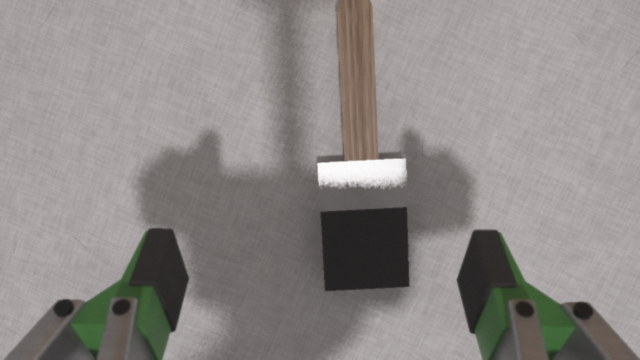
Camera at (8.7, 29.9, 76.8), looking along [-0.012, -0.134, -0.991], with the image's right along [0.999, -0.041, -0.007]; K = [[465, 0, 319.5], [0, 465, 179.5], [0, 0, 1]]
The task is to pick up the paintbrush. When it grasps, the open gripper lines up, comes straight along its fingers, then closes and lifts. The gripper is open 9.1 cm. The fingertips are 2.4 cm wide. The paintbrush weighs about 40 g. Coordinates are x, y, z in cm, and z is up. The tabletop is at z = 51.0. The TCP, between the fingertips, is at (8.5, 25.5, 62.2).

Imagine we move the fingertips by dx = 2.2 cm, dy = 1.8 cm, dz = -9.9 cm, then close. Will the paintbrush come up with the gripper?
Yes

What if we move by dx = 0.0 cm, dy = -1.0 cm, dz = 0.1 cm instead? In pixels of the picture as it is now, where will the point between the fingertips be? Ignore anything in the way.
(323, 285)

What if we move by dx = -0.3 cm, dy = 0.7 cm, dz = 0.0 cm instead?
(313, 233)

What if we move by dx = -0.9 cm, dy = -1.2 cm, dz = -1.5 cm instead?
(298, 276)
